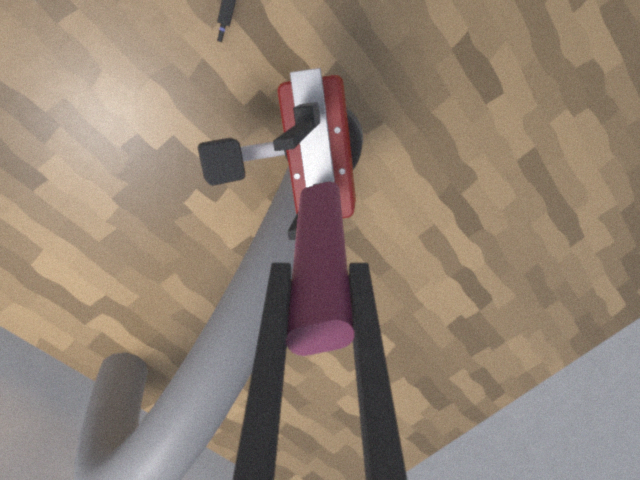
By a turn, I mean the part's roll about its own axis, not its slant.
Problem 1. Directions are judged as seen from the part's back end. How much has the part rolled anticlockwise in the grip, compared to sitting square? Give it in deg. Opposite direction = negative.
15.2

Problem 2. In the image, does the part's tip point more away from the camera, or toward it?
away

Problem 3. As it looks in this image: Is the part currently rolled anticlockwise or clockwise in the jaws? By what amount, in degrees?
anticlockwise, 15.2 degrees

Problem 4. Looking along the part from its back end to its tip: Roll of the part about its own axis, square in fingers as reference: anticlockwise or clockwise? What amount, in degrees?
anticlockwise, 15.2 degrees
